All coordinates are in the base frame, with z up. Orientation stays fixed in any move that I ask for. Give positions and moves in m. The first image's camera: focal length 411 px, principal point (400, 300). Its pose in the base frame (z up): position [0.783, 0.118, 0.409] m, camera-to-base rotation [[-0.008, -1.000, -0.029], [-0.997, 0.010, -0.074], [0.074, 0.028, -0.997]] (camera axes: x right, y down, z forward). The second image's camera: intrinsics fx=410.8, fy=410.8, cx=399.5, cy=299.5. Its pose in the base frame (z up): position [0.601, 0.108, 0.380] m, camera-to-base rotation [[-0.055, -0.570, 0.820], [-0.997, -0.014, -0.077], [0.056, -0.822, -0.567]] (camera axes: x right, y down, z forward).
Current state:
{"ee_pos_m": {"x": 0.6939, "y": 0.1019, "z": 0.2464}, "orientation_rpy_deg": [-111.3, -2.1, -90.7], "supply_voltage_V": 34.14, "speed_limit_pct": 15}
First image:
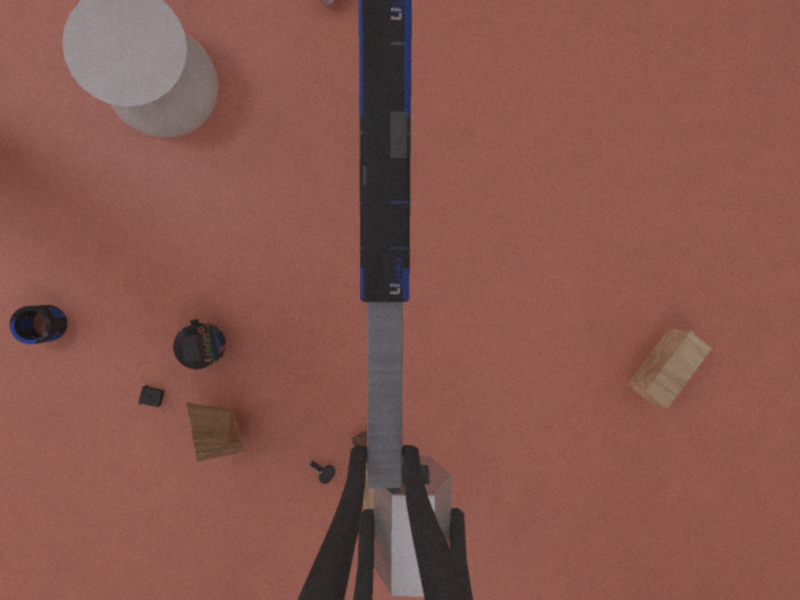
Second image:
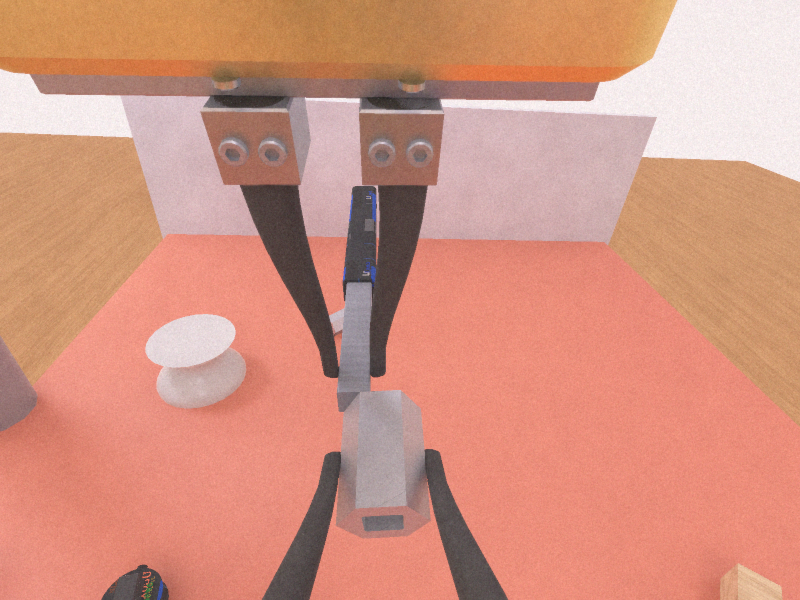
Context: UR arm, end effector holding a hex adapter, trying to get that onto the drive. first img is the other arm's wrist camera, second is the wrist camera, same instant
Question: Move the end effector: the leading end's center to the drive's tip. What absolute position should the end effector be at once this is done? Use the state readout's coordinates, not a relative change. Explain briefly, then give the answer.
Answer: Now at {"x": 0.6939, "y": 0.1019, "z": 0.2464}
Move by {"x": 0.0005, "y": 0.0111, "z": 0.0041}
x: 0.6939 + 0.0005 = 0.6944
y: 0.1019 + 0.0111 = 0.1130
z: 0.2464 + 0.0041 = 0.2505
=> {"x": 0.6944, "y": 0.1130, "z": 0.2505}
